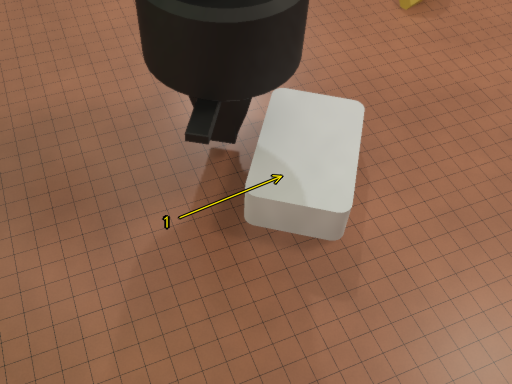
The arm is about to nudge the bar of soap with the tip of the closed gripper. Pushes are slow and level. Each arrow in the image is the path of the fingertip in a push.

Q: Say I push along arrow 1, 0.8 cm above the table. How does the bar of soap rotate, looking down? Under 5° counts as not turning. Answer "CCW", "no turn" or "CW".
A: CCW

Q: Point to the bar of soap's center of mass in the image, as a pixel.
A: (306, 159)
